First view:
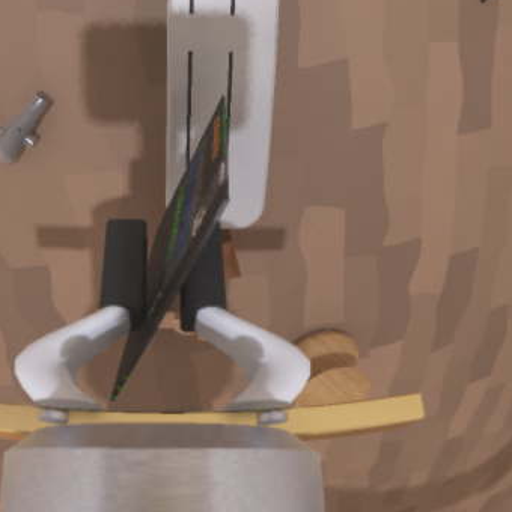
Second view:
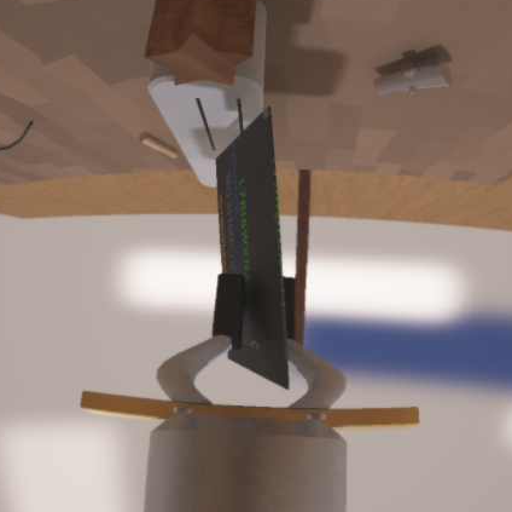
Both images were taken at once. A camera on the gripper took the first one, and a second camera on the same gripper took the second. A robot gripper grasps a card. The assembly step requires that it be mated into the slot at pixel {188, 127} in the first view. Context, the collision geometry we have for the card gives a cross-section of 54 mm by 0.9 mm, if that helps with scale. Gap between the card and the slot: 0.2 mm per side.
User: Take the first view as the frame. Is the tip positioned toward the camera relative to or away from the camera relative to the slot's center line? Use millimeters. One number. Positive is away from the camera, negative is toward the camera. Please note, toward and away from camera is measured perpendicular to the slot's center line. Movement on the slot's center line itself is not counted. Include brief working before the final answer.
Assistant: The first view: tip at (189, 164), slot at (188, 127)
The second view: tip at (238, 136), slot at (241, 129)
Let g be the gap along the axis, d the offset away from the first view's camera, and s the offset to the right in the first view
s ≈ -1.6 mm
In the first view it looks 12.7 mm out along the axis: 0.28 g + 0.96 d + 0.02 s = 12.7
In the second view it looks 2.7 mm out along the axis: 0.92 g - 0.37 d + 0.09 s = 2.7
Solving: g = 7.5 mm, d = 11.1 mm
Answer: 11.1
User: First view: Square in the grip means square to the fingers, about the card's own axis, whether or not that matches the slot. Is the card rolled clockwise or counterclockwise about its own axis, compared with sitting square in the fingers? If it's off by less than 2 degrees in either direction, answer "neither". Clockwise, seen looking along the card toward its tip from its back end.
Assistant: clockwise
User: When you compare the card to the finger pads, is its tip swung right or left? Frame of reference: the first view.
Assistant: right
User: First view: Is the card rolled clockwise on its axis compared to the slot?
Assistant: yes
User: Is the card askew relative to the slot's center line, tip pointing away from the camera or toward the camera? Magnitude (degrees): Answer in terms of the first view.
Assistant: away, 2 degrees
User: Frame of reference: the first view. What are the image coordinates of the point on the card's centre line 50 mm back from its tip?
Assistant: (177, 230)
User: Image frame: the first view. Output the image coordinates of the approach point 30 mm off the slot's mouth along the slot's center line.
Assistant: (193, 155)
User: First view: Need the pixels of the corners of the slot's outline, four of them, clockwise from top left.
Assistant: (188, 54), (192, 54), (188, 195), (185, 195)
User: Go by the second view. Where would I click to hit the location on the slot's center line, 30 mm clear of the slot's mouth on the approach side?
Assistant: (237, 201)
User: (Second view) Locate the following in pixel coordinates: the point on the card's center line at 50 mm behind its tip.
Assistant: (246, 271)
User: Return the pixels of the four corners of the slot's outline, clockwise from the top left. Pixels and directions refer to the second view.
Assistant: (236, 100), (240, 100), (245, 150), (242, 150)
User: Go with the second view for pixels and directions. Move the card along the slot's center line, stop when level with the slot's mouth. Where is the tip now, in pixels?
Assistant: (239, 118)
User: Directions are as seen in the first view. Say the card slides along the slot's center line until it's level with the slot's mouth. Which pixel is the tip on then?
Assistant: (188, 157)
